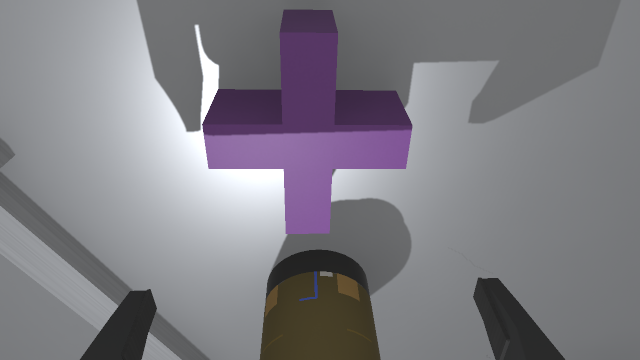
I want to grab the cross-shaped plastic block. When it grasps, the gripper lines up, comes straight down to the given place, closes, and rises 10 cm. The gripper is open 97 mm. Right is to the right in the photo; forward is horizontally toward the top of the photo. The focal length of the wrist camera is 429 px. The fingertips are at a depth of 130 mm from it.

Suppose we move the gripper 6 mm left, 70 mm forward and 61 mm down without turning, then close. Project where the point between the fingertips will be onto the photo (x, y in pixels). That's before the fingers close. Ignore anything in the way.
(293, 4)

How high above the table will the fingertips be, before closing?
9 mm

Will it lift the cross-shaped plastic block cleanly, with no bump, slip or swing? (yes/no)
yes

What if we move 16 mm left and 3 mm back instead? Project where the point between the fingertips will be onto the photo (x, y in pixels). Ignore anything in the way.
(263, 299)

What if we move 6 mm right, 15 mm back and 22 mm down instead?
(330, 273)

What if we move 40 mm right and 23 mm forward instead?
(461, 231)

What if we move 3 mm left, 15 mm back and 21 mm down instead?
(305, 277)

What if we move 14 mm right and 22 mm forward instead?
(367, 235)

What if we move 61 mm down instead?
(312, 182)
